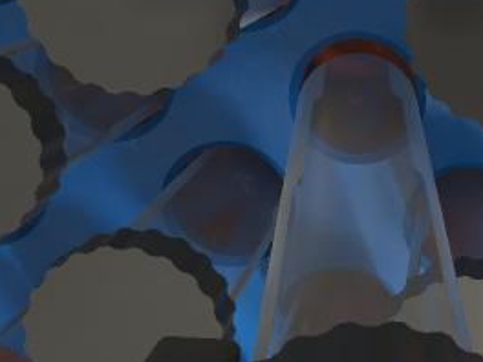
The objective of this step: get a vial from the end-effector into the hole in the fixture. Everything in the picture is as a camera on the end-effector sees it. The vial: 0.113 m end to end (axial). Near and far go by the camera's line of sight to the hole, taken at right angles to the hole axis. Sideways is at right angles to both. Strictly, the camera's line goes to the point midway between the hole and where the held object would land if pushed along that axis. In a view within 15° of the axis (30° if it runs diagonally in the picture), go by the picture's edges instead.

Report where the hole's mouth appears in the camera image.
(357, 99)
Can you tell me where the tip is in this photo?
(357, 107)
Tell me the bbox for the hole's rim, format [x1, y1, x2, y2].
[297, 39, 417, 156]
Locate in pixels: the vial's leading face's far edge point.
(334, 151)
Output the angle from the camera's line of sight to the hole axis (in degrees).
15°
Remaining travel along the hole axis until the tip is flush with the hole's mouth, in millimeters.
8.3 mm
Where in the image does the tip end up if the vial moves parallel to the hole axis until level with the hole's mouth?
(362, 99)
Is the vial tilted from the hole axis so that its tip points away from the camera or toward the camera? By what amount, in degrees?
toward, 2°
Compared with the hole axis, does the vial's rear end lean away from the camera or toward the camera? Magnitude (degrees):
away, 2°
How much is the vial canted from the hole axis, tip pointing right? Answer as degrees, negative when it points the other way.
-10
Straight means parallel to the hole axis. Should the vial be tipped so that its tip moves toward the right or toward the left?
Its tip should move toward the right.
